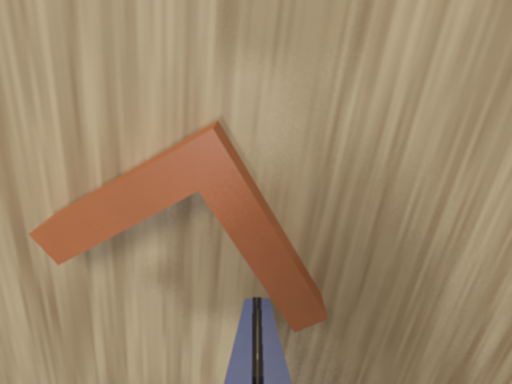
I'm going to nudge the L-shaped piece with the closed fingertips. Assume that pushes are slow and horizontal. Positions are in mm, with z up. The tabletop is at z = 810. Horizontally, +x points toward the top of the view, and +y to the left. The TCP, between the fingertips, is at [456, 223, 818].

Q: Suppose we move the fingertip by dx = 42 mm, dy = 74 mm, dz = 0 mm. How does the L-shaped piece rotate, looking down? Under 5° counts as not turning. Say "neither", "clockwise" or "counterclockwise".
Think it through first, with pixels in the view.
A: The push goes from [256, 305] to [46, 214].
In the view, it goes mostly left.
The center of mass is at [203, 222].
The push's line passes below the center of mass.
Pushing left, below the center of mass, turns it clockwise.
Answer: clockwise
